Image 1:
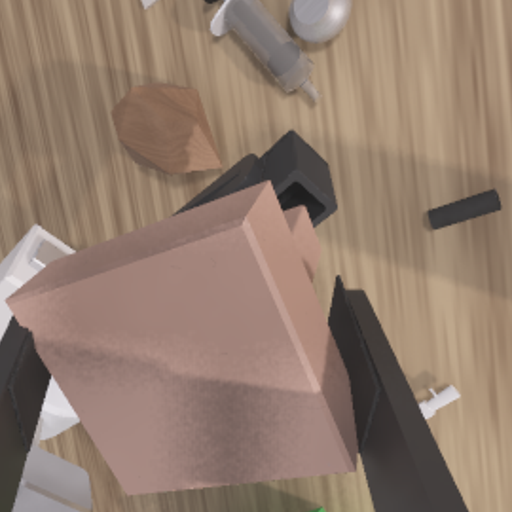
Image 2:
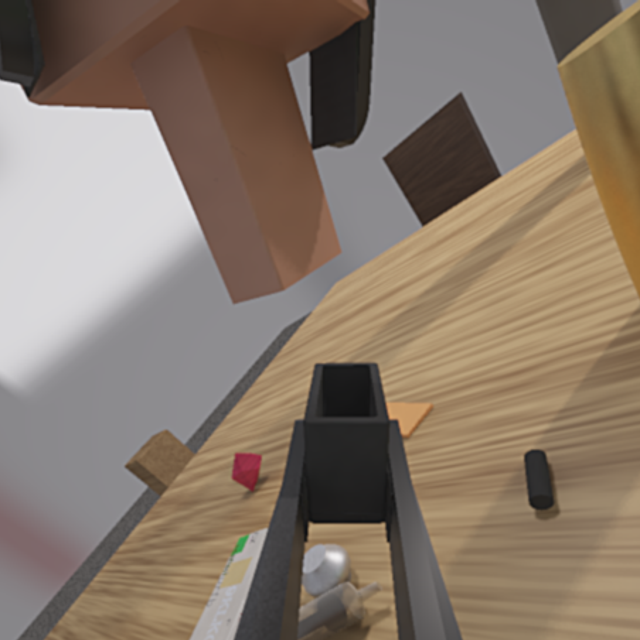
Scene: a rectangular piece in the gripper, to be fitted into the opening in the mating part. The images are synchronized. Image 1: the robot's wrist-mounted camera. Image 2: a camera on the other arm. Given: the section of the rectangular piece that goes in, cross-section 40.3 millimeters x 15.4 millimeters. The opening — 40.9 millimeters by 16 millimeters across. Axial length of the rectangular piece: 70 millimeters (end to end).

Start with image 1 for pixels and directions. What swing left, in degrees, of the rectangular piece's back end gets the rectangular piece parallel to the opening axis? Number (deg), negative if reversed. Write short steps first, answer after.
Tip at (250, 248)
50 mm back along its center line: (201, 335)
If it were straight, that would be at (250, 370)
The difference has a component of 46.4 px left
At about 4.28 px/mm, that's 46.4 / 4.28 = 10.8 mm
Its back end leans asin(10.8 / 50) = 12° that way, so its tip points right
Answer: -12
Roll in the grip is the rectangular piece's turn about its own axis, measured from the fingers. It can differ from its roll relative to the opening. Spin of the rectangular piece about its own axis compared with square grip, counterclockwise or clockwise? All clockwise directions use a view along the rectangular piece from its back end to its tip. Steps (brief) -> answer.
Across its tip, its midline runs from (240, 226) to (259, 270)
Square in the fingers, that would run from (251, 224) to (248, 271)
So it's rolled about 26° counterclockwise
Answer: Counterclockwise
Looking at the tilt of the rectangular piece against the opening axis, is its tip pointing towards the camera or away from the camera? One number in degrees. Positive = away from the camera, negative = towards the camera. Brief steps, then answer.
Tip at (250, 248)
50 mm back along its center line: (201, 335)
If it were straight, that would be at (250, 370)
The difference has a component of 29.2 px towards the camera
At about 3.03 px/mm, that's 29.2 / 3.03 = 9.6 mm
Its back end leans asin(9.6 / 50) = 11° that way, so its tip points away from the camera
Answer: 11
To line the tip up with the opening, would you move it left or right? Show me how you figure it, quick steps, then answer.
Tip at (250, 248), opening at (268, 231)
Gap along the axis ≈ 30.8 mm
Pushed straight in, it lands at (250, 197)
Its miss has a component of 17.3 px left
Scale that way ≈ 2.88 px/mm
Offset = 17.3 / 2.88 = 6.0 mm
Answer: Right
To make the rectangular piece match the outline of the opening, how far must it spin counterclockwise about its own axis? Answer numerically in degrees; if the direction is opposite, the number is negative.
21
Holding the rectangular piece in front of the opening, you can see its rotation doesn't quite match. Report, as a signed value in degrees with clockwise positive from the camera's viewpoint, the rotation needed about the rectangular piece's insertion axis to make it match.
-21 degrees
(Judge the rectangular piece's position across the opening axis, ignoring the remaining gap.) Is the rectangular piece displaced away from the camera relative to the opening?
No
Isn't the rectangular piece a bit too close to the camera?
Yes
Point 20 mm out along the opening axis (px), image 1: (269, 264)
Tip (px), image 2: (292, 275)
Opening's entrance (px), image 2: (346, 387)
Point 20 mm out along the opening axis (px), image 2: (345, 319)
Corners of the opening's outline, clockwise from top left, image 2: (322, 365), (369, 364), (378, 417), (314, 417)
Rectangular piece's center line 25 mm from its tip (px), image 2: (257, 174)
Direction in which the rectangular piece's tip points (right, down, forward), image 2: [0.30, 0.84, 0.46]
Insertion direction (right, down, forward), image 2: [0.01, 0.89, 0.46]
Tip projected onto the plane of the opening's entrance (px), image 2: (299, 381)
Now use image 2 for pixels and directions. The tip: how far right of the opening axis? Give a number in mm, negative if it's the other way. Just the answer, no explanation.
-14.1
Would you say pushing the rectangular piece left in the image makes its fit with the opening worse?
Yes
